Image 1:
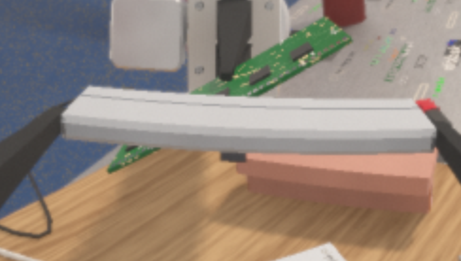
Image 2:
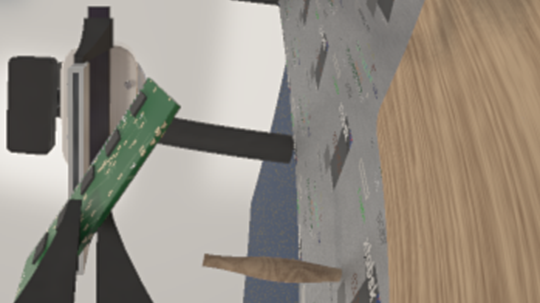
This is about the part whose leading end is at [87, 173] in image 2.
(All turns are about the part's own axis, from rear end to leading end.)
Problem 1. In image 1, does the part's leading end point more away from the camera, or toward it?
Toward
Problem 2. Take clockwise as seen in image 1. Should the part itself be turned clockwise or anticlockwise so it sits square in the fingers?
Clockwise
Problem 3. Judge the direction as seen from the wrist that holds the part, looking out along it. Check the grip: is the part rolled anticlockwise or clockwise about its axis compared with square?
Clockwise
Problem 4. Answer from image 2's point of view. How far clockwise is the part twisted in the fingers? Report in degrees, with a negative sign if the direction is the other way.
30
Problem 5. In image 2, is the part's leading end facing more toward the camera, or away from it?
Away
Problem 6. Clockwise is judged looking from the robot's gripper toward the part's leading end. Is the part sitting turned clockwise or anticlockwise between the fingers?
Clockwise
